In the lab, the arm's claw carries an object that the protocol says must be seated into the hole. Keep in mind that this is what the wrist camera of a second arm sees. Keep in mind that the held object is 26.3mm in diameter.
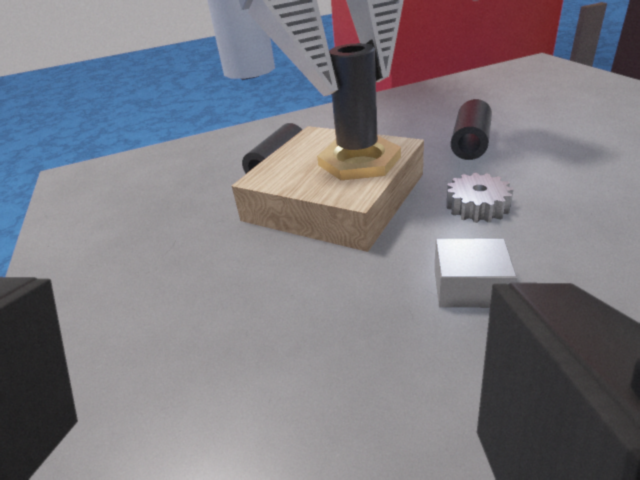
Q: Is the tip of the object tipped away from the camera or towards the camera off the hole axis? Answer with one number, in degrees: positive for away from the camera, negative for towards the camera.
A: 0

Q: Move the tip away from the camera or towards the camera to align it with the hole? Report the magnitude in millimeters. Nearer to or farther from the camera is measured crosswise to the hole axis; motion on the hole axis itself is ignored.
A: away, 0.4 mm

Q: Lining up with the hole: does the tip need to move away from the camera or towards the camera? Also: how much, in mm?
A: away, 0.4 mm

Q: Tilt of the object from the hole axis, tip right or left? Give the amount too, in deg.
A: 0 degrees
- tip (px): (356, 140)
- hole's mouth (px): (358, 151)
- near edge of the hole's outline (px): (359, 161)
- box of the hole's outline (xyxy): [336, 141, 381, 161]
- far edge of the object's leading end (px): (356, 132)
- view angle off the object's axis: 66 degrees
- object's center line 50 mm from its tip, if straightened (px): (351, 58)
